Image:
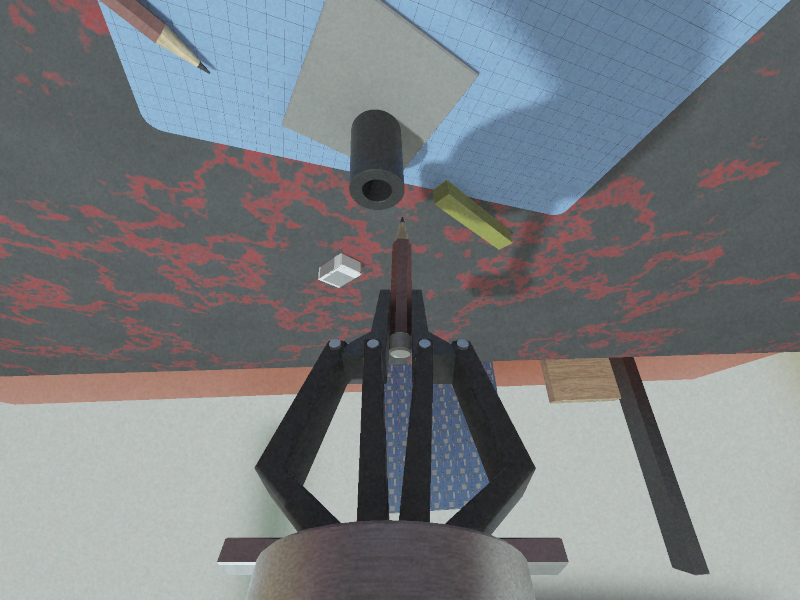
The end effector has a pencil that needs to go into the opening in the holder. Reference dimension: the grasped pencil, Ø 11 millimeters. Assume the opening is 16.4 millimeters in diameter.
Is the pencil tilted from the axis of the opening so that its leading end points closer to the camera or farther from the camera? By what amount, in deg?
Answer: Farther, 7.3 deg

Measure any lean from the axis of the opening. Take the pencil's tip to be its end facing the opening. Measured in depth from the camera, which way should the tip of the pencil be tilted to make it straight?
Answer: Toward the camera

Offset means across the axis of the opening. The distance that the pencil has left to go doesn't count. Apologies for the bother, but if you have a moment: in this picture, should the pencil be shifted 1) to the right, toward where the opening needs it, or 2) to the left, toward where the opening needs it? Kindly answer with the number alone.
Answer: 2

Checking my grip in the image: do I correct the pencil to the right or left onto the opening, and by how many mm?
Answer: Left, 14.1 mm

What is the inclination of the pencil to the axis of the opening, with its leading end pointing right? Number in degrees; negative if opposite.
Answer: 3.1

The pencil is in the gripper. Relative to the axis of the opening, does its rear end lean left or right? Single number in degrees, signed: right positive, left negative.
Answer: -3.1

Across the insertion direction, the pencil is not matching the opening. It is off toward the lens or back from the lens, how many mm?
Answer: Back from the lens, 21.9 mm.

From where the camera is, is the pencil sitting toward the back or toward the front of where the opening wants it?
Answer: back
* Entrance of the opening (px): (377, 191)
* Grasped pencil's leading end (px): (402, 217)
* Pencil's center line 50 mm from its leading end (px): (401, 283)
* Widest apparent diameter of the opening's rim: 30 px
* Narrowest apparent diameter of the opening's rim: 22 px
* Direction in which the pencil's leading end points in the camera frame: [0.00, -0.83, 0.55]
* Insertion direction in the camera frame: [-0.05, -0.90, 0.44]

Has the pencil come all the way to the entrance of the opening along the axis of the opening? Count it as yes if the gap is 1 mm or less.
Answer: Yes
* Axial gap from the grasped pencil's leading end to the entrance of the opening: 0.2 mm
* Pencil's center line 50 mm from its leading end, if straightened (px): (406, 289)
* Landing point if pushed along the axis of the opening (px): (402, 217)
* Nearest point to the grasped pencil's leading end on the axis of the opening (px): (377, 191)
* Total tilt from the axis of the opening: 8.0 deg
